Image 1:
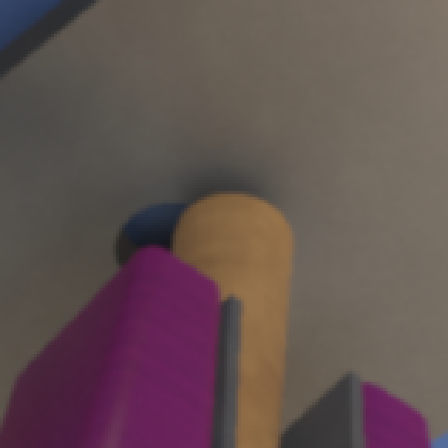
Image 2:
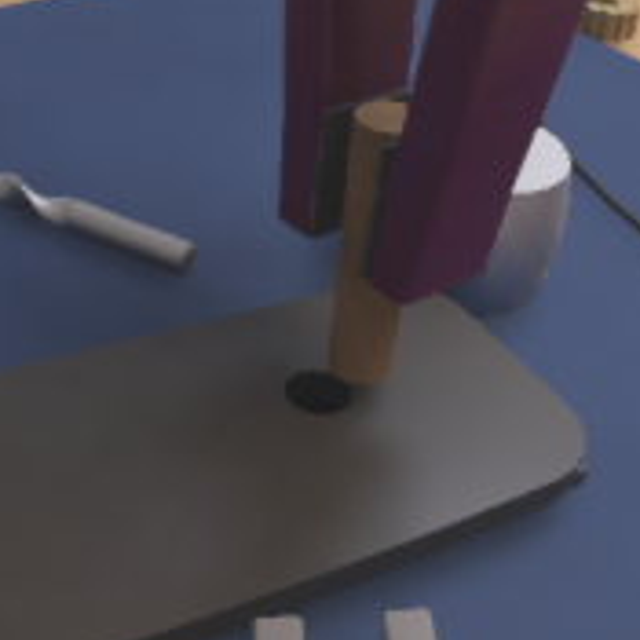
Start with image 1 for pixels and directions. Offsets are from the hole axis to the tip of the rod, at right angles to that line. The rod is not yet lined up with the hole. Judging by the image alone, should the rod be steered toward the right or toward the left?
Toward the left
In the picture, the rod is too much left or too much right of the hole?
Too much right
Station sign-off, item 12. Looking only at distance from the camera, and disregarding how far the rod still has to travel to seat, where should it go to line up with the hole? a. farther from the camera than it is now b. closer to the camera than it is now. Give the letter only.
a
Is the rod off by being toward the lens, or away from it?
Toward the lens, 4.7 mm.
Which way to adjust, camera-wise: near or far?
Far.
